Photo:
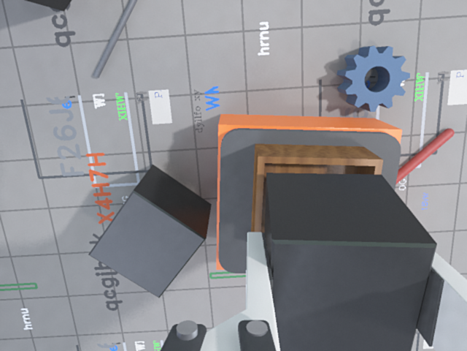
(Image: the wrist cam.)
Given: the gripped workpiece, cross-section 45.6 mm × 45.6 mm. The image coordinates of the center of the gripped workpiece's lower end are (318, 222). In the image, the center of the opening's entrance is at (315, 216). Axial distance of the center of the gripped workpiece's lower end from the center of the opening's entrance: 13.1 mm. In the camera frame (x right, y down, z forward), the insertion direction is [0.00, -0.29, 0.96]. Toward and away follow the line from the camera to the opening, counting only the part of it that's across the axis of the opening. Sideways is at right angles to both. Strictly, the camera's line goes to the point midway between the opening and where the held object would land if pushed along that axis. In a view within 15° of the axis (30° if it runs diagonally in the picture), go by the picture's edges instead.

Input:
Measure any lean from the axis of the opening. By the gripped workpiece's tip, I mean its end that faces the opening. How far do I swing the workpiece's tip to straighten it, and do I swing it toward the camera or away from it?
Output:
3.7°, away from the camera
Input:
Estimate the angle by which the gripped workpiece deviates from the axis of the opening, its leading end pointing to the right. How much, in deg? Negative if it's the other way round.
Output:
5.3
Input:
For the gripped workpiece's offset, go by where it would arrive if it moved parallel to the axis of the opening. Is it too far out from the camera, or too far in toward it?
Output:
Too far in toward the camera, 3.0 mm.
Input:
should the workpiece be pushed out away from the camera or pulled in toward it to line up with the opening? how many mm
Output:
pushed out away from the camera, 3.0 mm
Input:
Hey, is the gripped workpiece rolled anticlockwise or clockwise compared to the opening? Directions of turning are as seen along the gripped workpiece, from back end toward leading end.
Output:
anticlockwise
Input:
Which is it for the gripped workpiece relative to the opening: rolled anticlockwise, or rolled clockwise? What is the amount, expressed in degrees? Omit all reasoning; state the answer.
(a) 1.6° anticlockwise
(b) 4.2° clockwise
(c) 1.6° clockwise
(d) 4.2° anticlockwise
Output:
a
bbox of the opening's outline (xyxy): [259, 163, 375, 264]
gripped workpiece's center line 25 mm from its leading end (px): (329, 257)
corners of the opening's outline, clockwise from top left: (264, 163), (375, 165), (361, 264), (259, 262)
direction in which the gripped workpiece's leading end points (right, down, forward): [0.05, -0.39, 0.92]
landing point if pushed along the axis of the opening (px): (312, 210)
